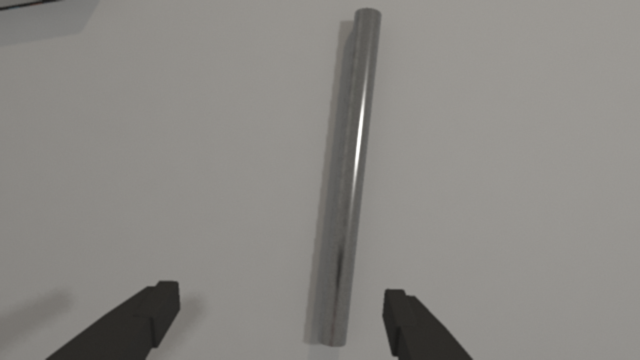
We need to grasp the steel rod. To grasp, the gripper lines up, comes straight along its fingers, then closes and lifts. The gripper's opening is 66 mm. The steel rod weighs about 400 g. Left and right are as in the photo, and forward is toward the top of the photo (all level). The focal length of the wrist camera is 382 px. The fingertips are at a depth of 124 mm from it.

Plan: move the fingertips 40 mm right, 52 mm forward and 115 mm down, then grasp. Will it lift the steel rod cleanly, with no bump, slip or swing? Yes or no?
Yes

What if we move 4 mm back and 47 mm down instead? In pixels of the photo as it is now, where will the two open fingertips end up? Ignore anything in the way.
(217, 279) and (365, 285)

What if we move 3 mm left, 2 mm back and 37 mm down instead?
(204, 280) and (361, 285)

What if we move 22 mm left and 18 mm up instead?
(77, 310) and (314, 319)

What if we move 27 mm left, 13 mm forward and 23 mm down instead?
(132, 248) and (303, 254)
